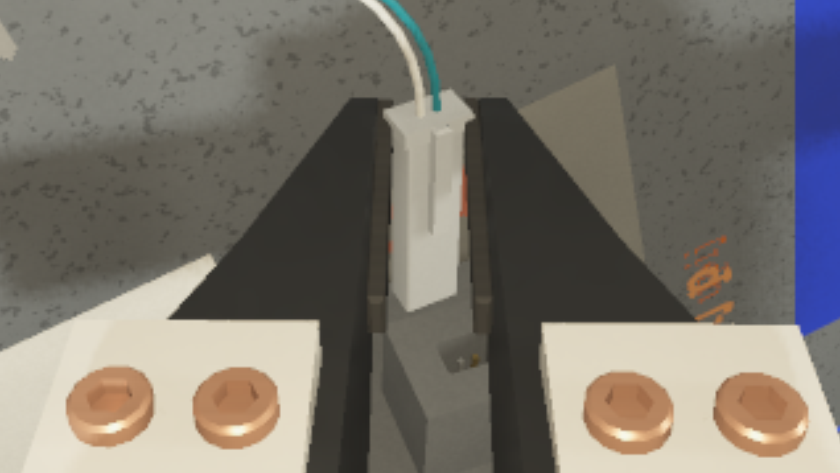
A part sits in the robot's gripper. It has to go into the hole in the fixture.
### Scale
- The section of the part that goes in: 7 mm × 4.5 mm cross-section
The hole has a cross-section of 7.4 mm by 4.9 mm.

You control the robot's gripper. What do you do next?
Swing the part's tail end 3° to the near side, pivoting on its tip. Roll it 6° clockwise, as seen from its tail end. Move the part 6 mm right and 3 mm to the near side. Then guide it straight in.
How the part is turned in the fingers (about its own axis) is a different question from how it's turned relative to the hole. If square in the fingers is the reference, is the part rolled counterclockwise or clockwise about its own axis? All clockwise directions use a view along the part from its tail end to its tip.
counterclockwise
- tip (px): (423, 292)
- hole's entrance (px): (468, 350)
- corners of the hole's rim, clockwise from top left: (433, 344), (487, 328), (504, 358), (449, 374)
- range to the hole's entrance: 14.7 cm
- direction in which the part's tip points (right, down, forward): [0.02, 0.81, 0.58]
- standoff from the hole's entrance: 6 mm
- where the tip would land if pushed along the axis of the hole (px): (422, 324)
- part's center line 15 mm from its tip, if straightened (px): (428, 206)
